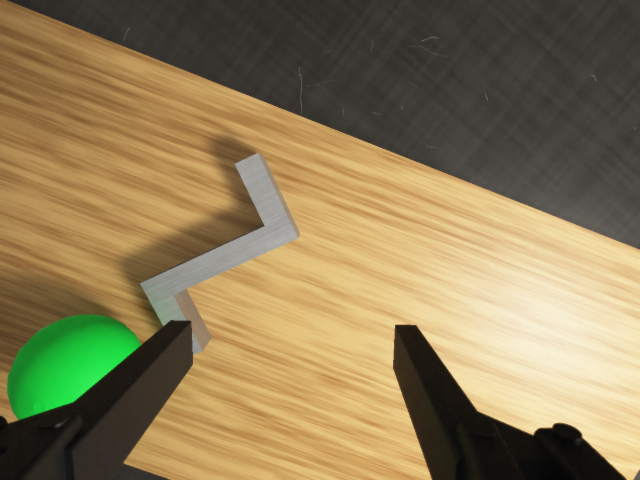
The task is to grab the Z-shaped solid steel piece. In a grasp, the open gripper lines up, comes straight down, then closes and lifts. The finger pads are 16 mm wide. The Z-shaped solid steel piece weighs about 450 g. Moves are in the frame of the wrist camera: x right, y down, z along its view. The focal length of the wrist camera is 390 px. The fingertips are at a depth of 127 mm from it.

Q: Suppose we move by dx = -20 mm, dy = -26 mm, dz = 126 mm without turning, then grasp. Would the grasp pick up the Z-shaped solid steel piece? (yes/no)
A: no

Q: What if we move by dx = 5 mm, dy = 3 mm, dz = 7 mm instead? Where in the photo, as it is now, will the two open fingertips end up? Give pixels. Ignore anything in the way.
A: (214, 346) and (405, 350)

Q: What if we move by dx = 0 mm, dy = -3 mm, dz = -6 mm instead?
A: (186, 336) and (397, 340)

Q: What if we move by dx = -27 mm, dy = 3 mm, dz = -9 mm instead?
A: (93, 360) and (309, 365)

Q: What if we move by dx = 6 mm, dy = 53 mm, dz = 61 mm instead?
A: (246, 418) and (382, 421)
